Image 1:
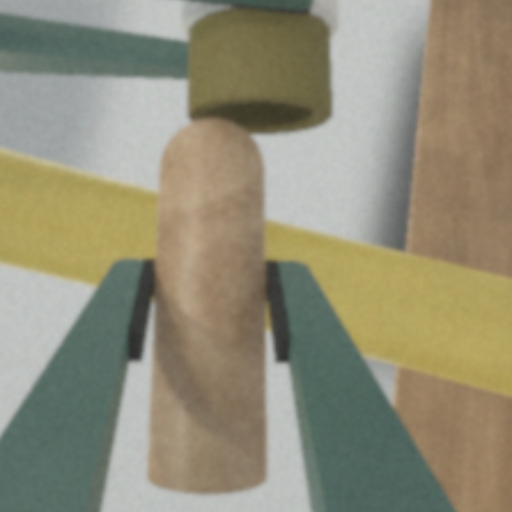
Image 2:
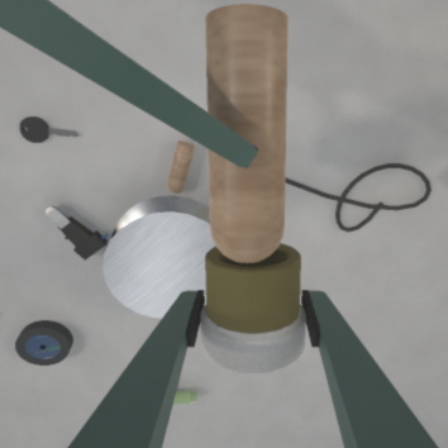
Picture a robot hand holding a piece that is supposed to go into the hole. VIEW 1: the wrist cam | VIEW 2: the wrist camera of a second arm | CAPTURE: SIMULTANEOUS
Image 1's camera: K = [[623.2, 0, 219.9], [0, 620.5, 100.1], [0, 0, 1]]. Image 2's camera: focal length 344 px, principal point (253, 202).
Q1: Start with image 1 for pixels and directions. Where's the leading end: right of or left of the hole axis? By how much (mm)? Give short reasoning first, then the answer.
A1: Leading end at (213, 120), hole at (259, 118)
Gap along the axis ≈ 0.8 mm
Pushed straight in, it lands at (213, 115)
Its miss has a component of 46.3 px left
Scale that way ≈ 6.31 px/mm
Offset = 46.3 / 6.31 = 7.3 mm
Answer: 7.3 mm left

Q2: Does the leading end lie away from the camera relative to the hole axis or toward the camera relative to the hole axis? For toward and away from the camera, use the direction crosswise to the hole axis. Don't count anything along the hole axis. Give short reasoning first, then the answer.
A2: Image 1: leading end at (213, 120), hole at (259, 118)
Image 2: leading end at (247, 260), hole at (253, 253)
Let g be the gap along the axis, d the offset away from image 1's camera, and s the offset to the right in image 1
s ≈ -7.3 mm
In image 1 it looks 0.3 mm out along the axis: 0.97 g + 0.26 d + 0.01 s = 0.3
In image 2 it looks -1.2 mm across the axis (right is positive): 1.0 d - 0.04 s = -1.2
Solving: g = 0.8 mm, d = -1.5 mm
Answer: Toward
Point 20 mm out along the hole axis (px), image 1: (260, 246)
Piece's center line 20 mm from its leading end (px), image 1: (210, 250)
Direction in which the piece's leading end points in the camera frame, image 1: [0.01, -0.96, 0.29]
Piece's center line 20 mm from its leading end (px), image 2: (247, 170)
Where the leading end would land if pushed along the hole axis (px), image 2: (247, 263)

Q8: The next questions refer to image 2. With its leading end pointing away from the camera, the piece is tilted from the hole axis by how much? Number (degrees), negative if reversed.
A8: 0
